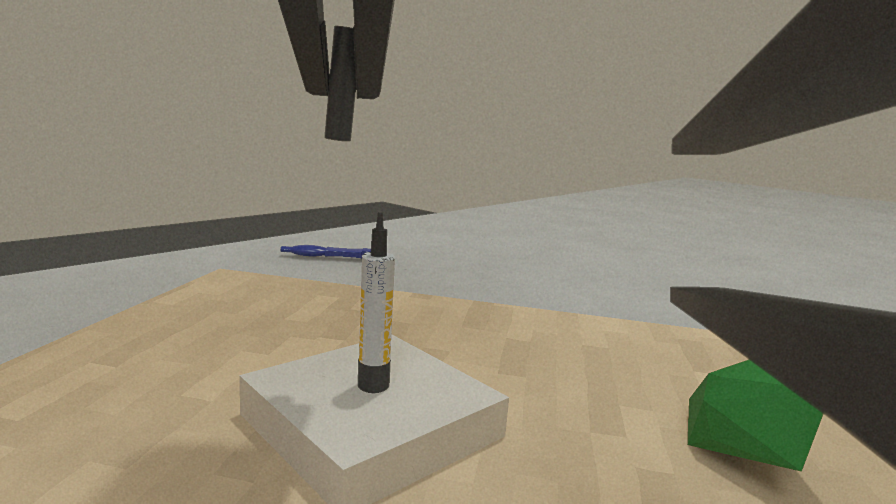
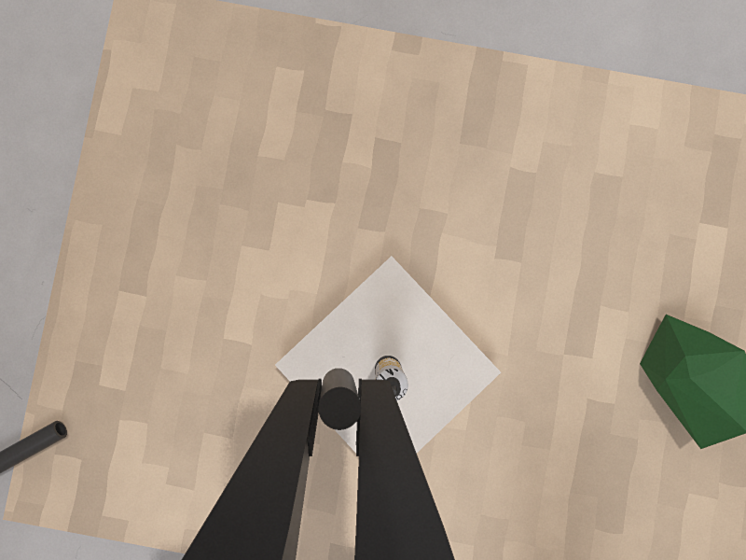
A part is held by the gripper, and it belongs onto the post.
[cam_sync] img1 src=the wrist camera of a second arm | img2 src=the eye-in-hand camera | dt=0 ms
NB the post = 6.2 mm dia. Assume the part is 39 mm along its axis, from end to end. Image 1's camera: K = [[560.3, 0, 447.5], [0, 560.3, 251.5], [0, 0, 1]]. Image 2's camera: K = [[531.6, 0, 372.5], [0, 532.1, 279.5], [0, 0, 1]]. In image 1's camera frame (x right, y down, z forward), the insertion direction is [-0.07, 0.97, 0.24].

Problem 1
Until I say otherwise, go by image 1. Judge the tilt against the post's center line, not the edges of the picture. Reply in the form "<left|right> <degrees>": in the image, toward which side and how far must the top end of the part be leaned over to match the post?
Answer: left 4
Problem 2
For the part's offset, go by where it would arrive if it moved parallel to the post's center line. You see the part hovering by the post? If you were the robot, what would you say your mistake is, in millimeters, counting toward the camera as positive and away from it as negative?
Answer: -8.9 mm
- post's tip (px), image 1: (380, 212)
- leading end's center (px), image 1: (337, 139)
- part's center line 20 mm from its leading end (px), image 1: (342, 83)
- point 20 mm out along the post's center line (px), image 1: (382, 156)
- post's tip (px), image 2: (393, 392)
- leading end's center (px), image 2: (338, 384)
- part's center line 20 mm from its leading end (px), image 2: (339, 395)
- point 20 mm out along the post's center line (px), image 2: (396, 402)
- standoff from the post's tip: 24.6 mm
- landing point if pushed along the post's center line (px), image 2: (343, 373)
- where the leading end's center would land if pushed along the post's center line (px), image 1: (336, 206)
